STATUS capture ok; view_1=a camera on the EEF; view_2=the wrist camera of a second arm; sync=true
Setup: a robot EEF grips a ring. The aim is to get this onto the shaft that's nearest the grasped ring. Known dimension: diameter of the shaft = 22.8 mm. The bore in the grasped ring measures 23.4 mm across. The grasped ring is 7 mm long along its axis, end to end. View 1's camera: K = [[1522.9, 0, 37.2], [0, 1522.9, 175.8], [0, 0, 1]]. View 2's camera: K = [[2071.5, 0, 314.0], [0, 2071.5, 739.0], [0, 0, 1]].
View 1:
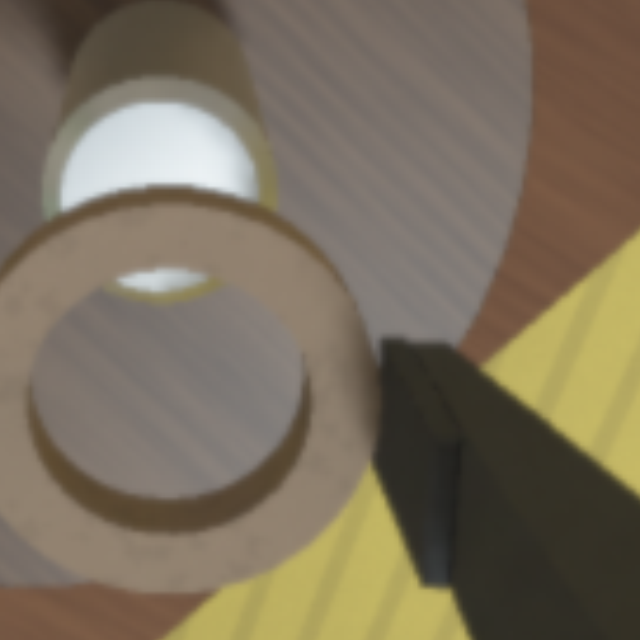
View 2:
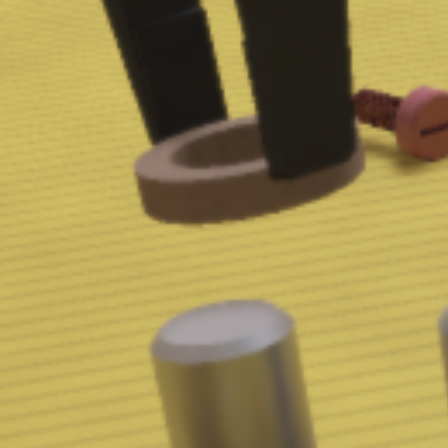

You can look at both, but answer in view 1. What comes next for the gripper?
Move the ring 1 mm to the left and 10 mm nearer to the camera. Then push it straight on.
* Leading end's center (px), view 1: [166, 374]
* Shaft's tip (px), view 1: [159, 198]
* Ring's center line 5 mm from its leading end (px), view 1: [167, 398]
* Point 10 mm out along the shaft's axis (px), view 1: [159, 230]
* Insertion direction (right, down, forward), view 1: [0.08, -0.27, 0.96]
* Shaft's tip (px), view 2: [219, 321]
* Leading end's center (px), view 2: [254, 186]
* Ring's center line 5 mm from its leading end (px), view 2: [247, 154]
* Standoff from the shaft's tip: 18 mm
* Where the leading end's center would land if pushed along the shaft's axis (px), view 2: [275, 299]
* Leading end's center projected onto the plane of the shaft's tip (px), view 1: [165, 301]
